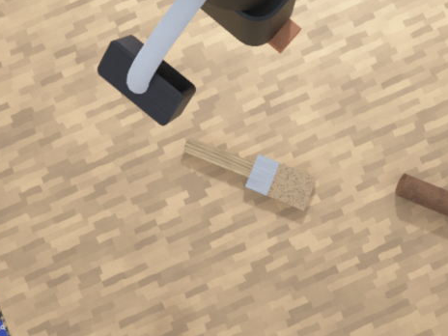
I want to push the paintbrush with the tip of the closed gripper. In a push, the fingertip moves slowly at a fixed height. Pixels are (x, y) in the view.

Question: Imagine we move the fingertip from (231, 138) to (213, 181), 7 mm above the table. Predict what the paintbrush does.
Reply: It slides, and turns counterclockwise by about 35° (seen from above).
